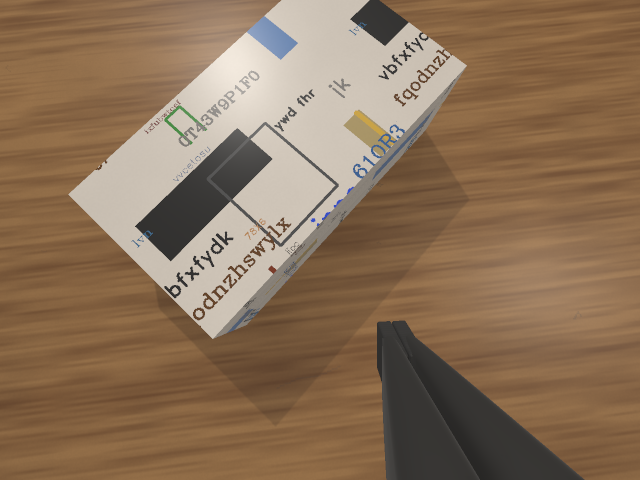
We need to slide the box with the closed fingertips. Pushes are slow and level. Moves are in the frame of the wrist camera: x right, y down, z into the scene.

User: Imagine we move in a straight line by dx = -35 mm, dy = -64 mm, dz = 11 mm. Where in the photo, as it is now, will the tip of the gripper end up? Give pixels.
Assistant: (300, 180)

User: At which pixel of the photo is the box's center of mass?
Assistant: (283, 155)

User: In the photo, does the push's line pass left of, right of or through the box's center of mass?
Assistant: Through it

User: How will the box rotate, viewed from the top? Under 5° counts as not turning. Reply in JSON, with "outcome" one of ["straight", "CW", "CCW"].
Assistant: {"outcome": "straight"}
